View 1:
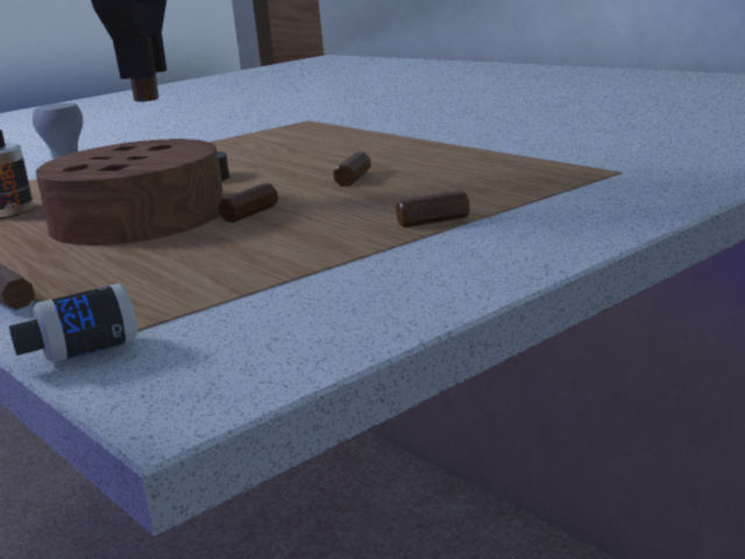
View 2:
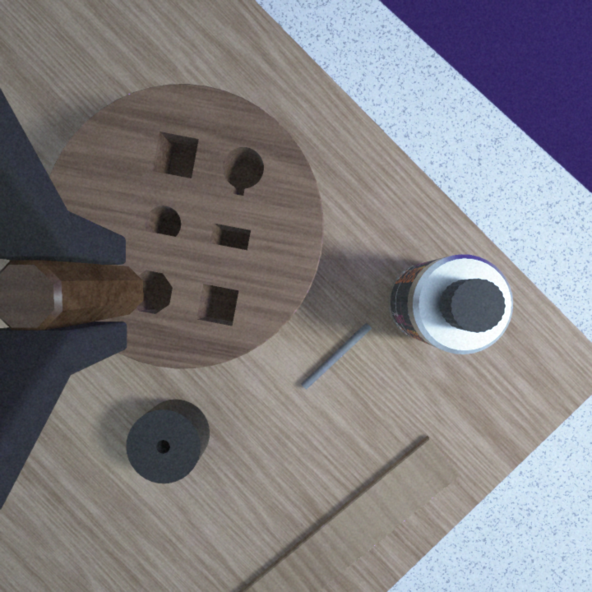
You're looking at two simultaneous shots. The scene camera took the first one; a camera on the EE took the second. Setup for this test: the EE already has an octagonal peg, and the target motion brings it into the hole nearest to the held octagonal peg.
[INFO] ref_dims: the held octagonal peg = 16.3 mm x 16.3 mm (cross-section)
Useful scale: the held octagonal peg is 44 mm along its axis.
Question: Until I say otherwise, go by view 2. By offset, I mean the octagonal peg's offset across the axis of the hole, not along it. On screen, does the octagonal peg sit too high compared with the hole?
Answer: Yes

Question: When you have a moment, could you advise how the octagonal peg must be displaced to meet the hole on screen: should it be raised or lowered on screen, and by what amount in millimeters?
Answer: Lowered, 1 mm

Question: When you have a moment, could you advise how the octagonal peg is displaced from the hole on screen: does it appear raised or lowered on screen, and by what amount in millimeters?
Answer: Raised, 1 mm

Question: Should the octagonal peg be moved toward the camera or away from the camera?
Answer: away from the camera

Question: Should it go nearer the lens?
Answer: No

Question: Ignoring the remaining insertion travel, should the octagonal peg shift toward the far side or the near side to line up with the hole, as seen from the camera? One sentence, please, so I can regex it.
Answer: It should shift toward the far side.

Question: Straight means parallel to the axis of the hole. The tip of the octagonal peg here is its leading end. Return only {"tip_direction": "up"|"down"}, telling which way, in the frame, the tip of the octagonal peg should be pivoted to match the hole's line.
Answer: {"tip_direction": "down"}

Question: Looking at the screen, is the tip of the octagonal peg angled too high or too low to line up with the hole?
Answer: Too high
